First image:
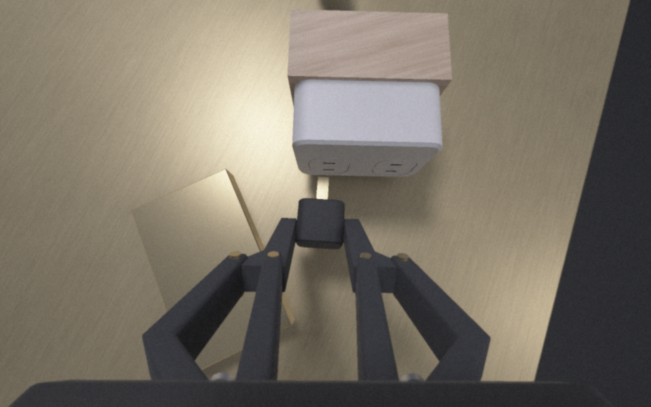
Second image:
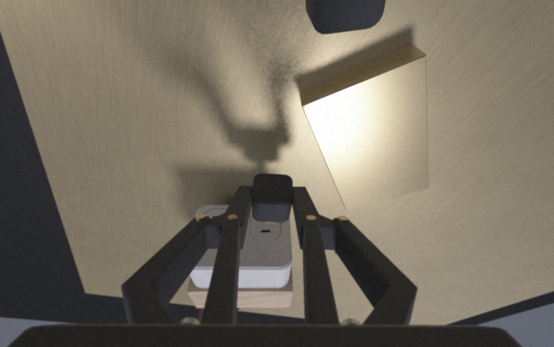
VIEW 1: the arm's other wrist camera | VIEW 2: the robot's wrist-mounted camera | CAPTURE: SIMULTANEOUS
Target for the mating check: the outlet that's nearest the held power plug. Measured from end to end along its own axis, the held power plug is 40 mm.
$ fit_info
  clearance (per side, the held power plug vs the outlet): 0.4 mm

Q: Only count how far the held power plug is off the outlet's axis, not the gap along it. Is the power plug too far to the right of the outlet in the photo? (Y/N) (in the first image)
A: N
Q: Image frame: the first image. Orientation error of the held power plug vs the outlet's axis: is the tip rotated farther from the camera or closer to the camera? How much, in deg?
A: 6.3° farther
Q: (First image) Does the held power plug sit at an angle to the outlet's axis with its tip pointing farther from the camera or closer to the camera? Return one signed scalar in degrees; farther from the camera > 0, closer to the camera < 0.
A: 6.3
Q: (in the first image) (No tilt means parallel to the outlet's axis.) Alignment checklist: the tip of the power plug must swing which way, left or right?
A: left
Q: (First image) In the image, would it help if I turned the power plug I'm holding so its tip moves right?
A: No
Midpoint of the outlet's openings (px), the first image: [328, 166]
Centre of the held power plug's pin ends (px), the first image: [323, 180]
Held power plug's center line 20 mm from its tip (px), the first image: [321, 212]
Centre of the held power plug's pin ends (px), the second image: [269, 217]
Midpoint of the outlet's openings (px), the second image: [265, 224]
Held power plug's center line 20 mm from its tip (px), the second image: [271, 203]
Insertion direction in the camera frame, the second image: [-0.03, 0.71, 0.70]
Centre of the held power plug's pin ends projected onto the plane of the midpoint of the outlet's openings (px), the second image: [269, 224]
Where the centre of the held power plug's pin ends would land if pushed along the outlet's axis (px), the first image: [323, 166]
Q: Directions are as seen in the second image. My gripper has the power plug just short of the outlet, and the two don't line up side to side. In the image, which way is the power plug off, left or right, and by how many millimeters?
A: Right, 3.2 mm
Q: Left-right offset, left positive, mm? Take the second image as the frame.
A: -3.2 mm
